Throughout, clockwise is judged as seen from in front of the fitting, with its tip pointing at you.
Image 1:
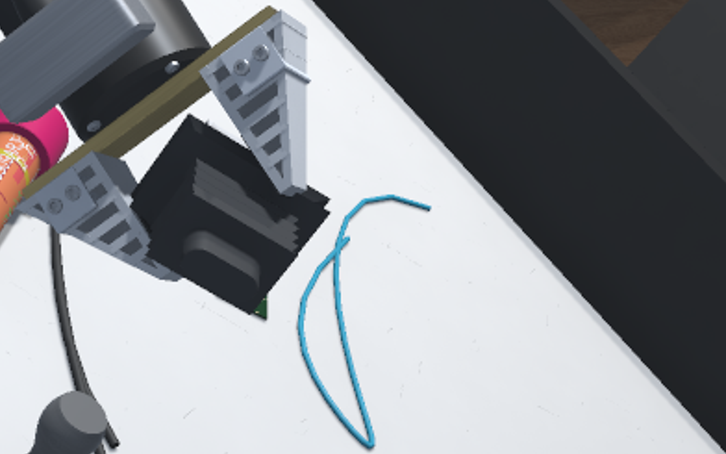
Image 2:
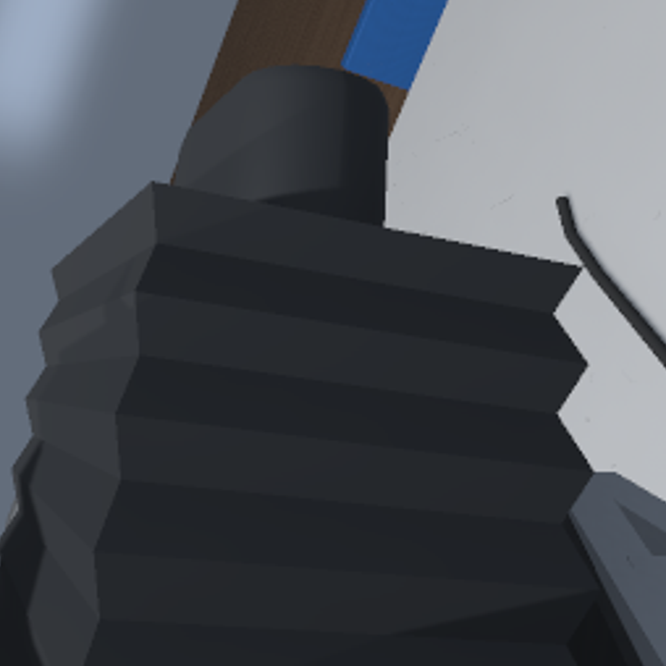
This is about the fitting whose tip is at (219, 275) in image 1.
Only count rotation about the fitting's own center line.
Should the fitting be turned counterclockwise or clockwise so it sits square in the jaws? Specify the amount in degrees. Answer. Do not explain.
19° clockwise
